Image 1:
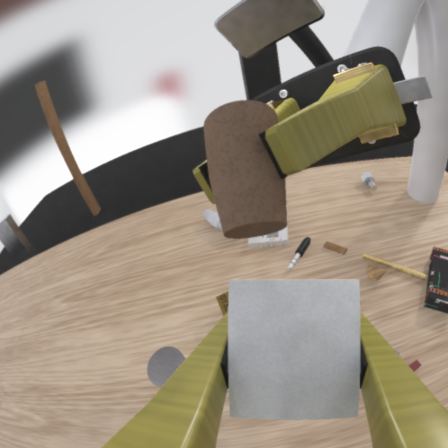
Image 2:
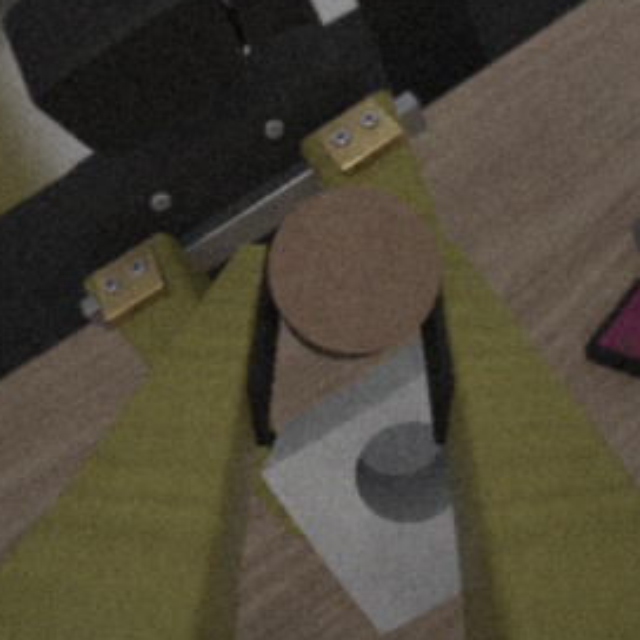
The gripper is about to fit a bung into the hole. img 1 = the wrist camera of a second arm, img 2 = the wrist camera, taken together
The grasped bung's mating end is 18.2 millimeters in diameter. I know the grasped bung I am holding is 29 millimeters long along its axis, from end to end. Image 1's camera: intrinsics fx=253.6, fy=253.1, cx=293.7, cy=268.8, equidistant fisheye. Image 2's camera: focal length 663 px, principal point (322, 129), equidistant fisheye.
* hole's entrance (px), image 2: (410, 473)
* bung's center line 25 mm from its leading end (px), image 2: (352, 275)
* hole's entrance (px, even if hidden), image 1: (286, 285)
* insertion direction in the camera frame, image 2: [0.04, 0.22, 0.97]
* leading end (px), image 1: (255, 230)
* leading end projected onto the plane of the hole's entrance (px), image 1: (254, 268)
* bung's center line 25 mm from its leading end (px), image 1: (242, 136)
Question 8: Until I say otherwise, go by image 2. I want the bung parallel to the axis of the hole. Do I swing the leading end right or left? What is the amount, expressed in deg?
right, 4.1 degrees
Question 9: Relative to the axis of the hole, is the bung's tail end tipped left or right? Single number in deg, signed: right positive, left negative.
4.1
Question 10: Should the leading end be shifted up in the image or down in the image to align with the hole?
down
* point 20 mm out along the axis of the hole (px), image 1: (286, 228)
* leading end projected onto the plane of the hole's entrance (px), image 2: (340, 308)
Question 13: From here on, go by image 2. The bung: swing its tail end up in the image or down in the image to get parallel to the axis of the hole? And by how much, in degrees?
down, 12.3 degrees
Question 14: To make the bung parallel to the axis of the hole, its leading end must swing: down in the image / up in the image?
up
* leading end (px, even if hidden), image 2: (340, 310)
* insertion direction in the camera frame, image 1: [0.00, 0.98, -0.19]
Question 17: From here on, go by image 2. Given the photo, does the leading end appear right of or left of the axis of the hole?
left
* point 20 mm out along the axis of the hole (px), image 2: (423, 513)
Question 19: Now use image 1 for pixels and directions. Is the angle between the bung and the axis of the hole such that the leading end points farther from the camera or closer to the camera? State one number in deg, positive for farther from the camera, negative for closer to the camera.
7.3
